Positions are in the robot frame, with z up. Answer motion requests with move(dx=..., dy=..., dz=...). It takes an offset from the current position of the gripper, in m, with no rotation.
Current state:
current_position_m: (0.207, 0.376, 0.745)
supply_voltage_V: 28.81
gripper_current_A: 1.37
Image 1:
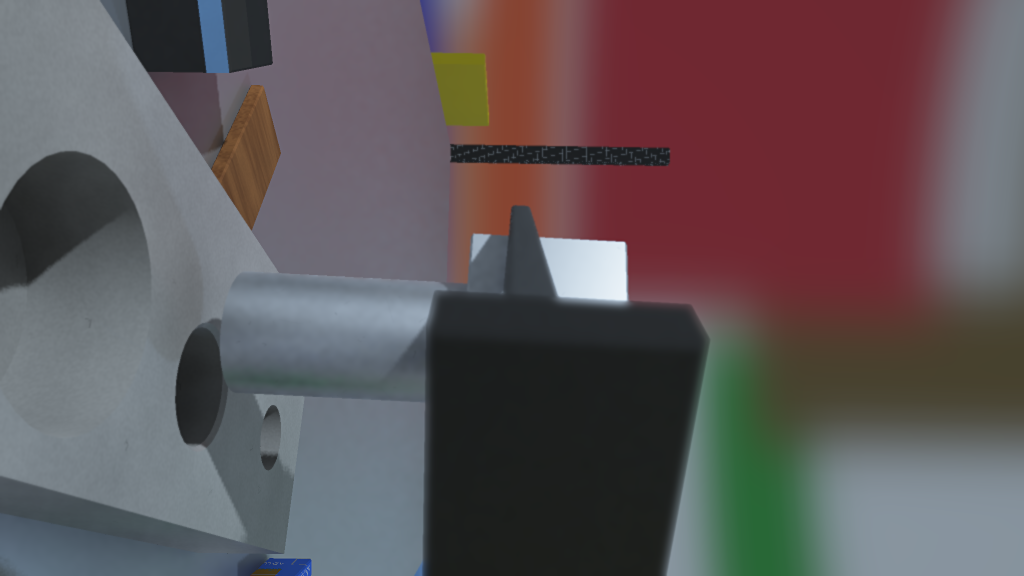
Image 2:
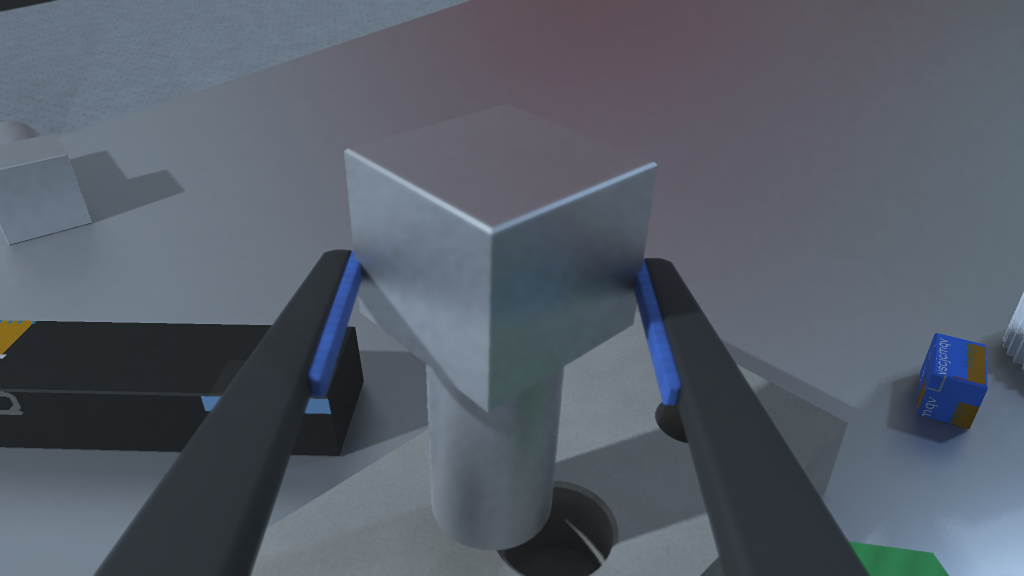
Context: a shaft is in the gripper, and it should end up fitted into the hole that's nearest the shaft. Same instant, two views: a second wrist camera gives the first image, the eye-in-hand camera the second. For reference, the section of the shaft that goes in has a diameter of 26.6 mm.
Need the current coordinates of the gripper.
(0.207, 0.376, 0.745)
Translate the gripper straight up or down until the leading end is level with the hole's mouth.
move(dx=0.000, dy=0.000, dz=-0.011)
